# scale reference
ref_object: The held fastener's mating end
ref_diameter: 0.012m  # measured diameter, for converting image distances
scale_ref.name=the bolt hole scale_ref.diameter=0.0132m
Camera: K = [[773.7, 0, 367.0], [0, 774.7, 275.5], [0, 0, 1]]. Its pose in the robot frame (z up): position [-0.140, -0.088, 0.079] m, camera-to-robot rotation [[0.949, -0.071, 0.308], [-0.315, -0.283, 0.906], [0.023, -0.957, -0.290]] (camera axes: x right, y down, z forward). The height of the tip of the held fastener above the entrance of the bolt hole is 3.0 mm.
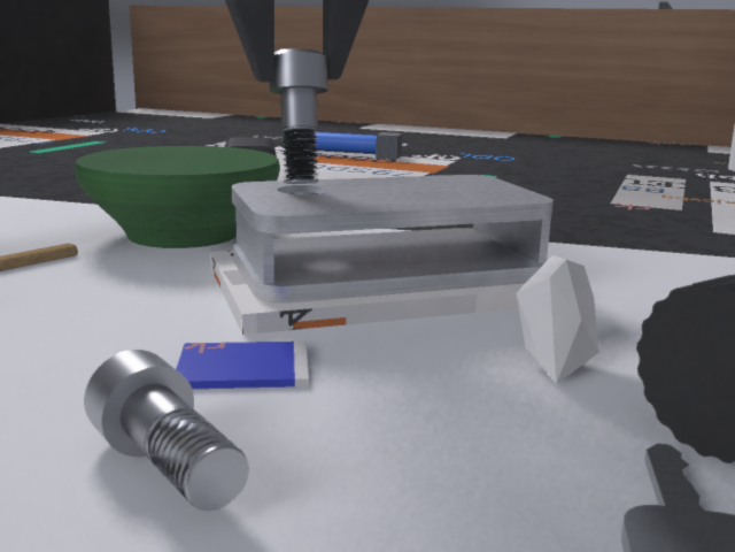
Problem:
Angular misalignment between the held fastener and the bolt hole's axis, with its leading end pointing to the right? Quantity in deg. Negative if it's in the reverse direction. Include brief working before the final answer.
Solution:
Leading end at (301,183)
30 mm back along its center line: (298,88)
If it were straight, that would be at (301,87)
The difference has a component of 2.5 px to the left
At about 3.18 px/mm, that's 2.5 / 3.18 = 0.8 mm
Its tail end leans asin(0.8 / 30) = 2° that way, so its leading end points to the right
=> 2

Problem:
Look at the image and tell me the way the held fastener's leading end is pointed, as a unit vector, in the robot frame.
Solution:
[-0.03, -0.23, -0.97]

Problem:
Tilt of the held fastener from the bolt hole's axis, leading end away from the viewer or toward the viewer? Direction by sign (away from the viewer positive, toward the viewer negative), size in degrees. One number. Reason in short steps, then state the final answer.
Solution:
If it were straight, the held fastener would be seen about 80° from end-on
It's seen about 93° from end-on
Its tail end leans 93 - 80 = 13° away from the viewer, so its leading end points toward the viewer
=> -13

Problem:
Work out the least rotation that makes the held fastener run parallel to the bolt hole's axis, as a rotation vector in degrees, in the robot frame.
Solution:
[13, -2, 0]

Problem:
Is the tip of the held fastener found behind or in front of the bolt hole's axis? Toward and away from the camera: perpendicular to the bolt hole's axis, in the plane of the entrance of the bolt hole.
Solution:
In front

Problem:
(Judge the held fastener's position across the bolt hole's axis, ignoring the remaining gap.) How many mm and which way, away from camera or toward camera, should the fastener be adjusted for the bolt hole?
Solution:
4.1 mm away from the camera.
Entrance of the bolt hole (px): (302,189)
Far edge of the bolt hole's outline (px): (302,186)
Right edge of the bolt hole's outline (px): (323,189)
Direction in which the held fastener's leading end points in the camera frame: [0.02, 1.00, 0.07]
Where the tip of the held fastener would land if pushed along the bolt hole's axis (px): (301,192)
